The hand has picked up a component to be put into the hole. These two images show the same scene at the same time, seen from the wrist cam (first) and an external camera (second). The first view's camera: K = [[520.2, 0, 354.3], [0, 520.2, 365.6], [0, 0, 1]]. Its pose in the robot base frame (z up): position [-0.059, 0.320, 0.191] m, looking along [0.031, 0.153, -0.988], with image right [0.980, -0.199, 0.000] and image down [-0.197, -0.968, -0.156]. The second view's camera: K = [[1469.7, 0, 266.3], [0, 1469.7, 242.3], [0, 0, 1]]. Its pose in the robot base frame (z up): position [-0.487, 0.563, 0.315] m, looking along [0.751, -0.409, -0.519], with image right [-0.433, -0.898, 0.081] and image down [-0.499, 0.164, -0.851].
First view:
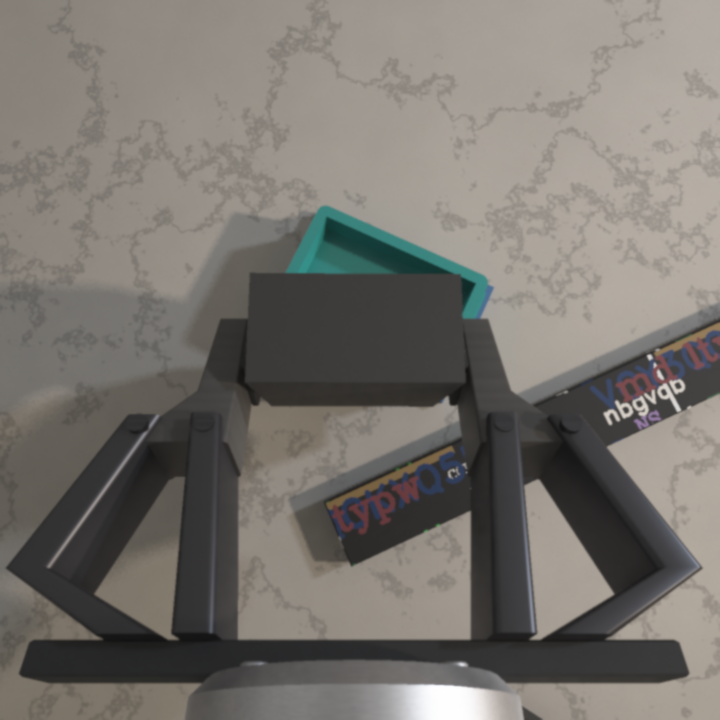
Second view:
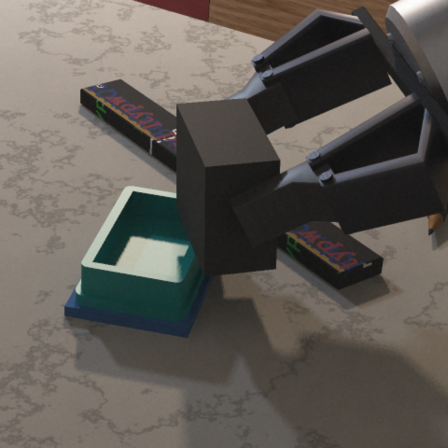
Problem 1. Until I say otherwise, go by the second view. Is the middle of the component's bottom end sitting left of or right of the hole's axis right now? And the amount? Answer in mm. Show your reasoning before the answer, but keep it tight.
Bottom at (224, 237), hole at (152, 231)
Gap along the axis ≈ 1.3 mm
Pushed straight in, it lands at (224, 240)
Its miss has a component of 72.0 px right
Scale that way ≈ 2.6 px/mm
Offset = 72.0 / 2.6 = 27.7 mm
=> 27.7 mm right
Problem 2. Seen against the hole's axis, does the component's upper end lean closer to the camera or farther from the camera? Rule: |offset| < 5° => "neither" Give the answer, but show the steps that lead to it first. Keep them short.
Bottom at (224, 237)
30 mm back along its center line: (225, 168)
If it were straight, that would be at (229, 169)
The difference has a component of 0.3 px farther from the camera
At about 1.28 px/mm, that's 0.3 / 1.28 = 0.2 mm
Its upper end leans asin(0.2 / 30) = 0° that way
=> neither
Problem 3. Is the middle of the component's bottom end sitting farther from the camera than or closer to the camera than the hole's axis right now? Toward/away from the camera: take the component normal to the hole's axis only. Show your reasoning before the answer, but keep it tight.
The second view: bottom at (224, 237), hole at (152, 231)
The first view: bottom at (352, 365), hole at (381, 289)
Let g be the gap along the axis, d the offset away from the second view's camera, and s the offset to the right in the second view
s ≈ 27.7 mm
In the second view it looks -1.0 mm out along the axis: 0.86 g + 0.52 d - 0.01 s = -1.0
In the first view it looks -5.2 mm across the axis (right is positive): 1.0 d - 0.07 s = -5.2
Solving: g = 1.1 mm, d = -3.3 mm
=> closer
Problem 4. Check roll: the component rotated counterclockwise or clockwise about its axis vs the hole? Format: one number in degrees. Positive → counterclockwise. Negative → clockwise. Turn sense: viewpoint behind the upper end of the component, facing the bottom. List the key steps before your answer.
Across its bottom, its midline runs from (189, 241) to (259, 234)
Matched to the hole, that would run from (189, 233) to (259, 242)
So it's rolled about 25° counterclockwise
=> 25
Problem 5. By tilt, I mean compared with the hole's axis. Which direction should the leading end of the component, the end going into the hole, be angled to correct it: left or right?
left
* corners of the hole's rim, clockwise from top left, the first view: (326, 216), (476, 283), (438, 366), (286, 295)
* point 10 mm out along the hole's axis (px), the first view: (382, 280)
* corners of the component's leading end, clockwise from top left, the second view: (176, 208), (243, 201), (276, 269), (204, 277)
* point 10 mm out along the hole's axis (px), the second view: (153, 209)
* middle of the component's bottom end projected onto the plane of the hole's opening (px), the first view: (352, 365)
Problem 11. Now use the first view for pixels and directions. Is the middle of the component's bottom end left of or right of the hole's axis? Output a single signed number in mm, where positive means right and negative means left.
-9.7
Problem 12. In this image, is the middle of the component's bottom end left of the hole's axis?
yes
